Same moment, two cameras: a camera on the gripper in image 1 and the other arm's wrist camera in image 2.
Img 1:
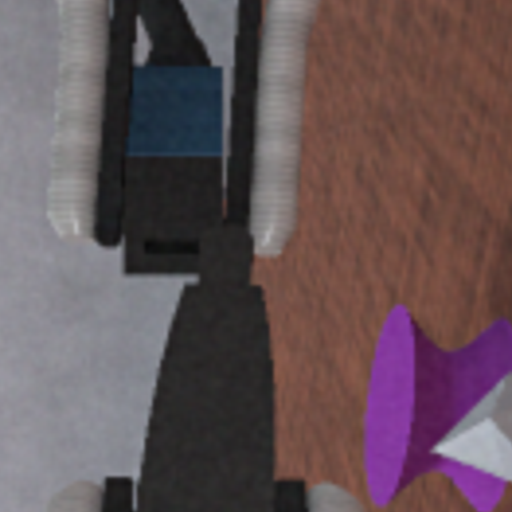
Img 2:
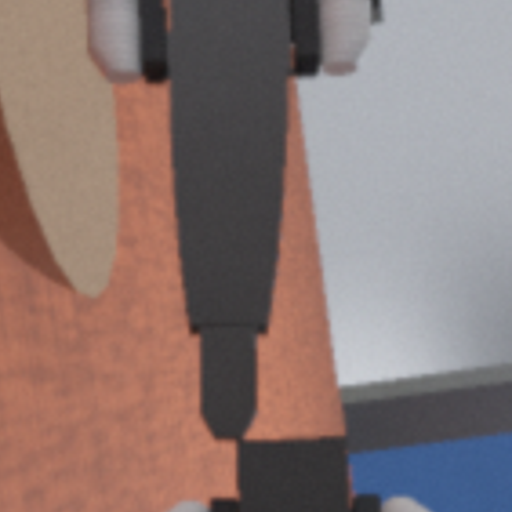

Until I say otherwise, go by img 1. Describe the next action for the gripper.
Swing the held workpiece's tail end 3° to the right and 2° nearer to the camera, pivoting on its leading end. Move the held workpiece 5 mm to the left and 2 mm further from the camera. Then slide it straight in.
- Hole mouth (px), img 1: [172, 249]
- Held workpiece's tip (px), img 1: [228, 227]
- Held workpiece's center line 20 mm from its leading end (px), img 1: [215, 397]
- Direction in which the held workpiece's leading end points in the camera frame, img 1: [0.08, -0.68, 0.73]
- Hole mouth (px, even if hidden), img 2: [289, 447]
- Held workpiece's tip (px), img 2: [228, 439]
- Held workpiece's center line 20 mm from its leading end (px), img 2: [228, 187]
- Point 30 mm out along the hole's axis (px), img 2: [267, 77]
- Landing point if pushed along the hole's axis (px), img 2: [228, 441]
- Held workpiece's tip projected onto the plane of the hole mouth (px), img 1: [228, 226]
